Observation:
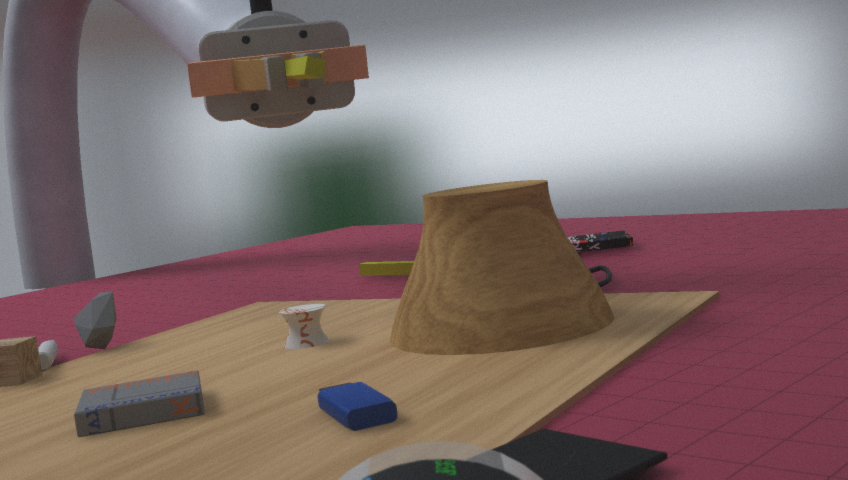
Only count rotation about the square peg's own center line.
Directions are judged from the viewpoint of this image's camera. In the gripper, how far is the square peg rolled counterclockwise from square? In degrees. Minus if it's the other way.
-17.3
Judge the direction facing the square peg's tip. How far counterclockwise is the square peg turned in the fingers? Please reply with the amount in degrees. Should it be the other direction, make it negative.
-17.3
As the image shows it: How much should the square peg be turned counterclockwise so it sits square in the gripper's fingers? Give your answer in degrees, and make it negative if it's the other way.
17.3
